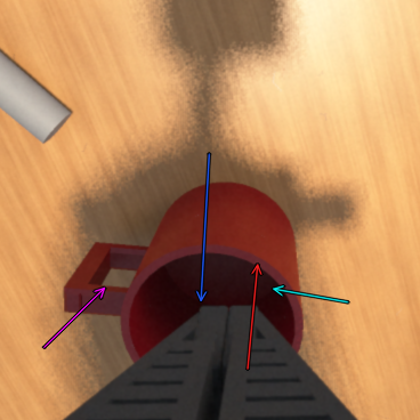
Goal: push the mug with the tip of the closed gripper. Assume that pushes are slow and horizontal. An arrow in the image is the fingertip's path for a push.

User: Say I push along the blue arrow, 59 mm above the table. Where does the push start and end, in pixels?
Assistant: From (209, 153) to (201, 300)

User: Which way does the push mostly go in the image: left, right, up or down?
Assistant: down

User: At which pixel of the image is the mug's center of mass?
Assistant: (209, 276)

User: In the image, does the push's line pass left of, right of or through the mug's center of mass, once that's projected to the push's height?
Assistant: Through it

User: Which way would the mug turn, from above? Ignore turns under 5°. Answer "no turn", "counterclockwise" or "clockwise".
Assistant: no turn
